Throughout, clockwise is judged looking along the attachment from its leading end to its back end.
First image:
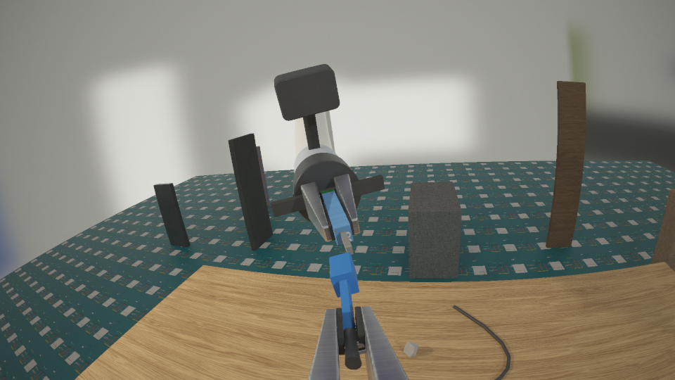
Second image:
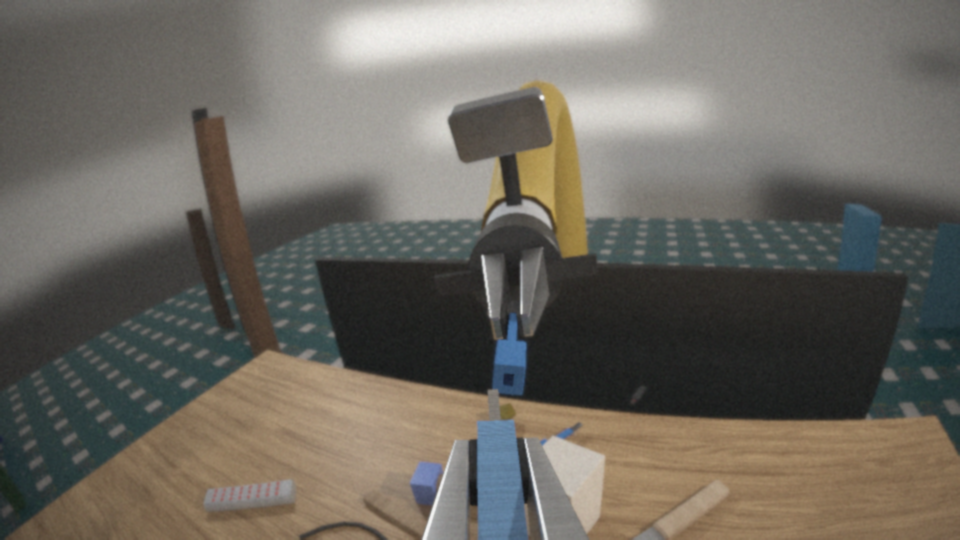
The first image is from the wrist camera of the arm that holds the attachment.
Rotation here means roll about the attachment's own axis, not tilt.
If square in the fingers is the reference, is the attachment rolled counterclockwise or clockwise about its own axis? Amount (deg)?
Clockwise, 13.1 degrees

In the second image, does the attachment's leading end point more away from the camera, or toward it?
Toward

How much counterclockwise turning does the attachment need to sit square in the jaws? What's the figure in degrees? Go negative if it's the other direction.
13.1
